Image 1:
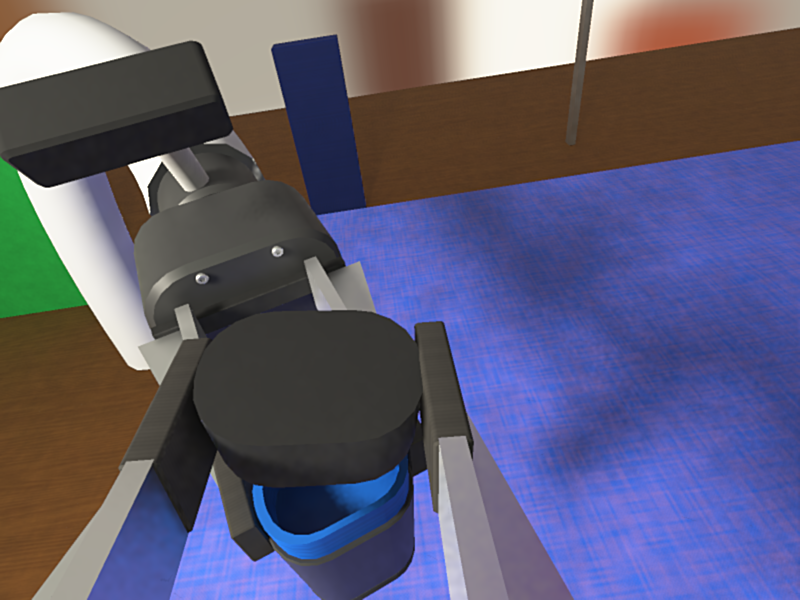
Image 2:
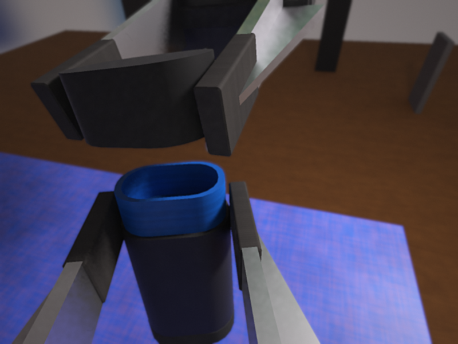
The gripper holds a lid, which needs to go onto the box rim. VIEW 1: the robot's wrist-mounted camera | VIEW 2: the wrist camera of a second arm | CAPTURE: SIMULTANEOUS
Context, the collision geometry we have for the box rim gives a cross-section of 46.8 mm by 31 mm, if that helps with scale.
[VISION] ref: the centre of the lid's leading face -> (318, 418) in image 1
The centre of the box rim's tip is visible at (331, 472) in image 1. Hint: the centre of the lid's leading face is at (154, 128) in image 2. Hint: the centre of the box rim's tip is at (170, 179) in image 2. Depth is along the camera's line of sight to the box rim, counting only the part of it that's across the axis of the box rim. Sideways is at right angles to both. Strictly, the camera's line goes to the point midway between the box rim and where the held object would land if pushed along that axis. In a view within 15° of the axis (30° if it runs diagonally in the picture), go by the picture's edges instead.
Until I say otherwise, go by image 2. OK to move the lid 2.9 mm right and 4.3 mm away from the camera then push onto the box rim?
No. Tilt the lid's tail end 4° right and 3° toward the camera, pivoting on its leading end. Twist it 23° counterclockwise, as seen from its tail end. Then make that move, and slide it straight on.
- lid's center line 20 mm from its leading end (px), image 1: (312, 378)
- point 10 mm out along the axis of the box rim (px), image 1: (326, 459)
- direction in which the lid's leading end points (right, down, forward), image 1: [-0.05, 0.65, 0.76]
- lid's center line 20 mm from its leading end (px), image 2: (139, 72)
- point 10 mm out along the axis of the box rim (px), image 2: (167, 158)
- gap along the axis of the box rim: 24.8 mm
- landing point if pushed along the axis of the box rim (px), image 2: (164, 185)
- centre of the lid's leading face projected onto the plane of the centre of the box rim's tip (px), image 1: (331, 455)
